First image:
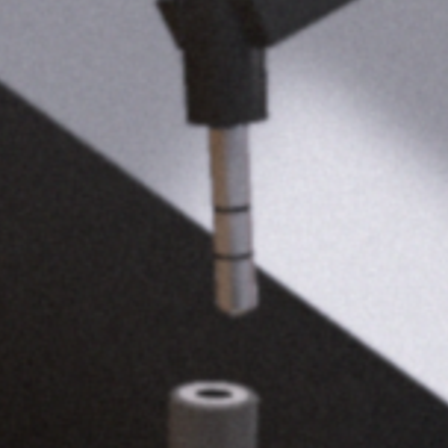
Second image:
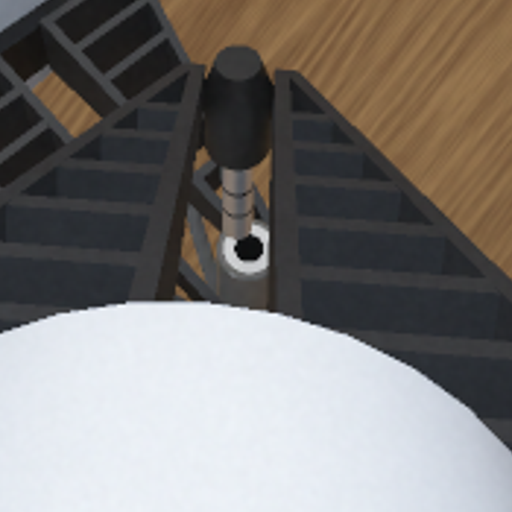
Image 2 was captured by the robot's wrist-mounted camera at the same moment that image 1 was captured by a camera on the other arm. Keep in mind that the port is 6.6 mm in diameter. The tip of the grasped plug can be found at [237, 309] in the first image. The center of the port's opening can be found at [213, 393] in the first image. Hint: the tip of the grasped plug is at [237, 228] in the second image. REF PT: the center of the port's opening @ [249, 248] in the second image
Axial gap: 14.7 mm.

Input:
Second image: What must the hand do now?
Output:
Swing the grasped plug's back end 8 degrees toward the viewer, pivoting on its tip. Move the grasped plug 2.8 mm to the right and 2.0 mm away from the viewer. Then slide it straight in.

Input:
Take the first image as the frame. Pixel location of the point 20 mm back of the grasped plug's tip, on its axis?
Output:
[230, 186]

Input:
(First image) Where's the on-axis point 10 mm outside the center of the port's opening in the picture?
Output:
[215, 335]

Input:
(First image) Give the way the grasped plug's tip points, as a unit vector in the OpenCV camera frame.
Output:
[0.05, 0.92, 0.39]

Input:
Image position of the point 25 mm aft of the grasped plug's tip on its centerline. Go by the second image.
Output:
[237, 158]

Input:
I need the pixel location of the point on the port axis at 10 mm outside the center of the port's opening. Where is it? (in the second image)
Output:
[250, 229]

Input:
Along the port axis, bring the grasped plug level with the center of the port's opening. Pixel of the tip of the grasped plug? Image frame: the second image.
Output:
[236, 256]

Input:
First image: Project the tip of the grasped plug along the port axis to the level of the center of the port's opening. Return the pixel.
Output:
[233, 395]

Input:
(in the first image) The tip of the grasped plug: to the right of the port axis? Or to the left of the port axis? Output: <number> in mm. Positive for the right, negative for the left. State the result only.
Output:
3.4

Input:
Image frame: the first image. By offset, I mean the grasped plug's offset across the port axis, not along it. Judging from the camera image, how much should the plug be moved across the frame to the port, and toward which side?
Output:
3.4 mm toward the left
